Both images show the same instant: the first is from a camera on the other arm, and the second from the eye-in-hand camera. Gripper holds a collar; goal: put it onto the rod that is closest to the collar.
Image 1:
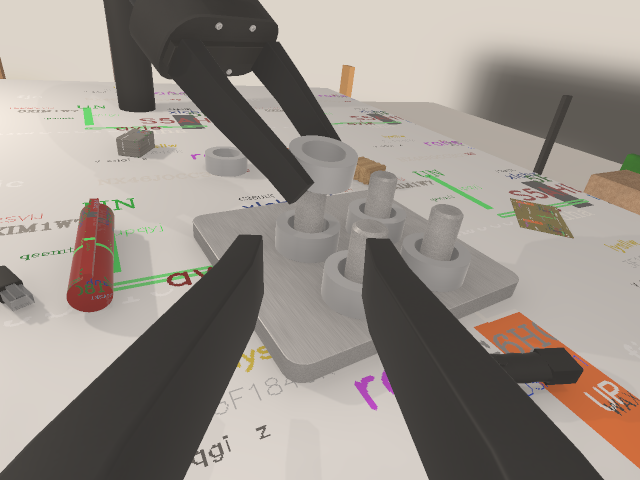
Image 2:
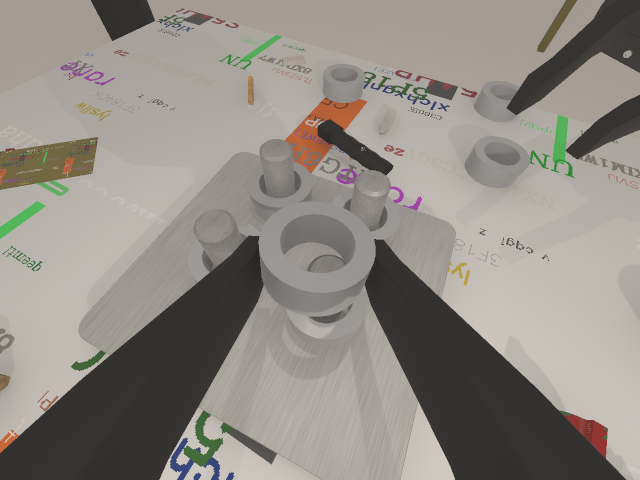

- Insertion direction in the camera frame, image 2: [-0.03, 0.54, 0.84]
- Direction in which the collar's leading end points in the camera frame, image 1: [-0.17, 0.78, 0.60]

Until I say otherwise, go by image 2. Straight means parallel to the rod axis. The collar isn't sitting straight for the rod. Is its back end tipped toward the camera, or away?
Away

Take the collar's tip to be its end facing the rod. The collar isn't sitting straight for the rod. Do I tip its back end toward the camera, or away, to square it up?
Toward
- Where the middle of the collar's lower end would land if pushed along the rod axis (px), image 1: (318, 181)
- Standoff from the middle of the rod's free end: 4.0 mm
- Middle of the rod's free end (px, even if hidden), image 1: (312, 184)
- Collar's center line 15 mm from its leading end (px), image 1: (322, 158)
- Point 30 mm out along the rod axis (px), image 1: (316, 143)
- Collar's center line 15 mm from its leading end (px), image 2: (316, 249)
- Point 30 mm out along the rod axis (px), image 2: (333, 239)
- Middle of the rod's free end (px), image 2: (329, 272)
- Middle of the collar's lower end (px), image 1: (319, 176)
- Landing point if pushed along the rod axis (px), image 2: (313, 272)

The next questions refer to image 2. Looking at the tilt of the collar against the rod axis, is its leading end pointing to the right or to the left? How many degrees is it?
4° left
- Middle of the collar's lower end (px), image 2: (313, 268)
